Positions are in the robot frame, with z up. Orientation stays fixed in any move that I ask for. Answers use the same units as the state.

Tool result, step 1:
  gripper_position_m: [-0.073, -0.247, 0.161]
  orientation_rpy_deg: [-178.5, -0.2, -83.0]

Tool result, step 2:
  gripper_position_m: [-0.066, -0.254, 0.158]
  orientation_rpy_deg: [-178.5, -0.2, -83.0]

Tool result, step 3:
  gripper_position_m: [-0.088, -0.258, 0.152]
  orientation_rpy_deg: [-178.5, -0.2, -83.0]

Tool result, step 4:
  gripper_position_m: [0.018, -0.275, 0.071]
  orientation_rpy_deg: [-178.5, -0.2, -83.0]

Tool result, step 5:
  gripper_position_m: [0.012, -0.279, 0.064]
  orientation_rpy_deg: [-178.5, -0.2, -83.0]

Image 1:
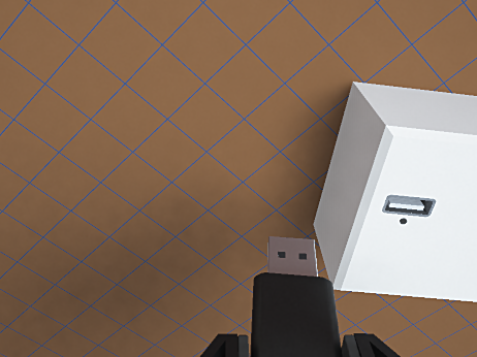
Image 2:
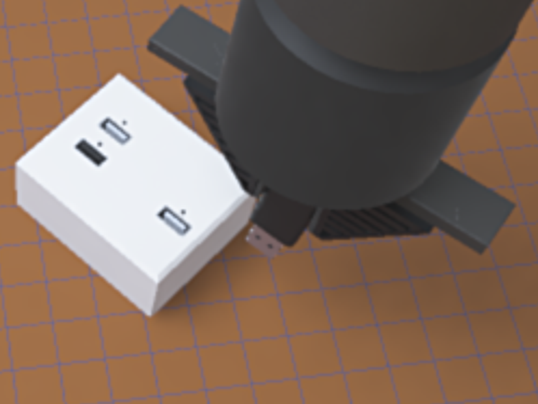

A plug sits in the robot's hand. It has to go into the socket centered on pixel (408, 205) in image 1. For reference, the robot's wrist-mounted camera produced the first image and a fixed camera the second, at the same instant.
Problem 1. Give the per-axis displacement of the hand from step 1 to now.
[0.085, -0.032, -0.097]
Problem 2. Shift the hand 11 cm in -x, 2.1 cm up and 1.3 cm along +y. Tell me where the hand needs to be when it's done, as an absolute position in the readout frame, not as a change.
[-0.098, -0.266, 0.085]
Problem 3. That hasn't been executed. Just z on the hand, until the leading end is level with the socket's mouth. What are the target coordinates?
[0.012, -0.279, 0.059]
